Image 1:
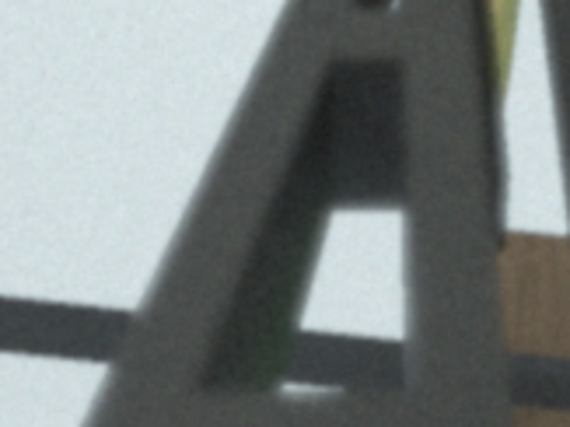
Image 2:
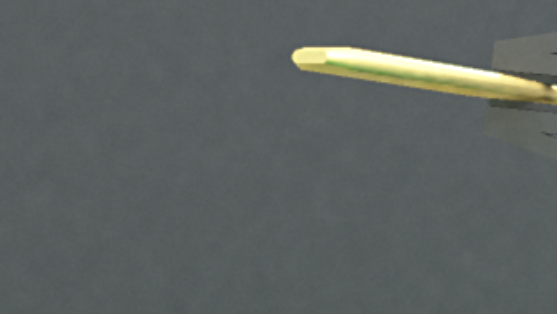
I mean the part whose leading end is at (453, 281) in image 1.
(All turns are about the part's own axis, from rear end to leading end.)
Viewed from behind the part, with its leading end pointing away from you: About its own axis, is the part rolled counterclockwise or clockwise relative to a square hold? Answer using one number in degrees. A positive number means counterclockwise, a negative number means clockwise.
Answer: -5
